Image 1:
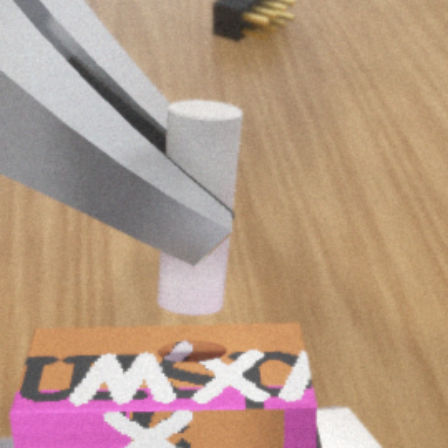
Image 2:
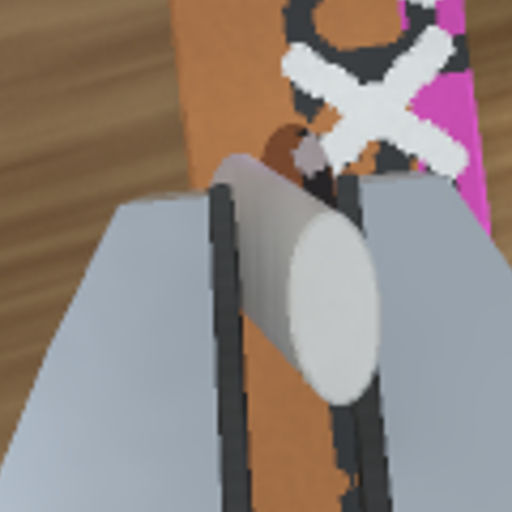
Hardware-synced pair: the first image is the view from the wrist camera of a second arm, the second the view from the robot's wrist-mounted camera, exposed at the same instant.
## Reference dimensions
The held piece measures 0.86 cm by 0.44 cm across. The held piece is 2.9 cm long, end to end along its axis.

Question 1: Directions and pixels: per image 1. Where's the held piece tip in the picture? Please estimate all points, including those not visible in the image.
(190, 304)
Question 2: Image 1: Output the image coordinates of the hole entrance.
(192, 351)
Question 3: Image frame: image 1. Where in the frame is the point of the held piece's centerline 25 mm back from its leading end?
(202, 141)
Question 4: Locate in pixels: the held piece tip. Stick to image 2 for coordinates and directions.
(242, 227)
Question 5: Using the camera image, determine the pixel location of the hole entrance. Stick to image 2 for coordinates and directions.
(298, 198)
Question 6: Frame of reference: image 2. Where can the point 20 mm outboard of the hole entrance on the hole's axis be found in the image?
(307, 285)
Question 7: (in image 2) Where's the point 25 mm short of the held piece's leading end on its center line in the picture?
(319, 294)
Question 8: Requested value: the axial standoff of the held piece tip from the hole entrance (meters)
0.0049 m
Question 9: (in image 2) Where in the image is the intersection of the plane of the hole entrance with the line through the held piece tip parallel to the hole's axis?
(242, 208)
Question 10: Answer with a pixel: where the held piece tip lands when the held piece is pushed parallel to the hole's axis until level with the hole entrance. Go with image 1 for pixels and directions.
(190, 336)
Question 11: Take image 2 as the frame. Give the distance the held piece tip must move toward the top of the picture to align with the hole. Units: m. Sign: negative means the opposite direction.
0.0005
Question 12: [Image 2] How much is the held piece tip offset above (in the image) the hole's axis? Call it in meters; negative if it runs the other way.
-0.0005
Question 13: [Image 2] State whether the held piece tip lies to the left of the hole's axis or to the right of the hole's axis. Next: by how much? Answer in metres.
left, 0.0034 m
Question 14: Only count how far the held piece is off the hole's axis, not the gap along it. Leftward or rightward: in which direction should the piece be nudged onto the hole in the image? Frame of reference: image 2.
Rightward
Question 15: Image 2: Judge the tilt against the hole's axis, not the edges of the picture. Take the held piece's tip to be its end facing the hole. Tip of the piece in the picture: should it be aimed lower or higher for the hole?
higher
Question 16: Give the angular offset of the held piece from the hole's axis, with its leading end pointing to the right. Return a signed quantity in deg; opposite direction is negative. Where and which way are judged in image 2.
-9
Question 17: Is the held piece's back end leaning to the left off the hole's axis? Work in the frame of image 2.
no
